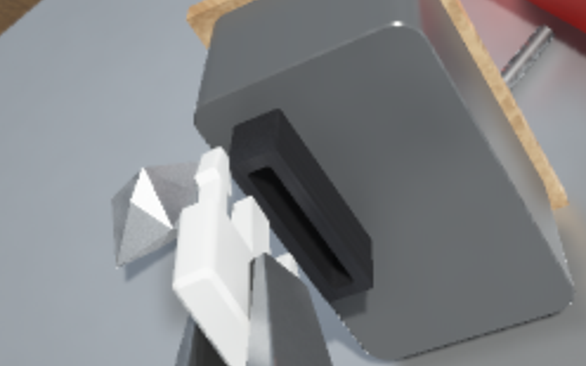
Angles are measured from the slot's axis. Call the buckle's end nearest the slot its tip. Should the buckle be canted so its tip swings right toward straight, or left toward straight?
Right
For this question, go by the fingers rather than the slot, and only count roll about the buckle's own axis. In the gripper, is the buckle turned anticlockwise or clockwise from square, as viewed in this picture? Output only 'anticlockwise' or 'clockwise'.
clockwise
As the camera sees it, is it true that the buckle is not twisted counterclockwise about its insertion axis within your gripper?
Yes
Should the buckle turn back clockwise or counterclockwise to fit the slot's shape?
counterclockwise
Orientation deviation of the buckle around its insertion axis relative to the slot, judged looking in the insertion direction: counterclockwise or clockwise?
clockwise
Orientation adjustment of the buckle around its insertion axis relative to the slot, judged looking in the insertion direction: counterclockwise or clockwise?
counterclockwise
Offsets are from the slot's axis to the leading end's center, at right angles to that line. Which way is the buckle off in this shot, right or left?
It's off to the left.
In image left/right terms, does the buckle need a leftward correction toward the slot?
No
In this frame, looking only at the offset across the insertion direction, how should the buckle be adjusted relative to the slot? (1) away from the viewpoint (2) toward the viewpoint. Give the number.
1
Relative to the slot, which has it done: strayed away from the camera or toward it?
toward
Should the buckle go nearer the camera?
No
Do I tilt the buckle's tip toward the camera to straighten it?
Yes.
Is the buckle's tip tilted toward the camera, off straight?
No.
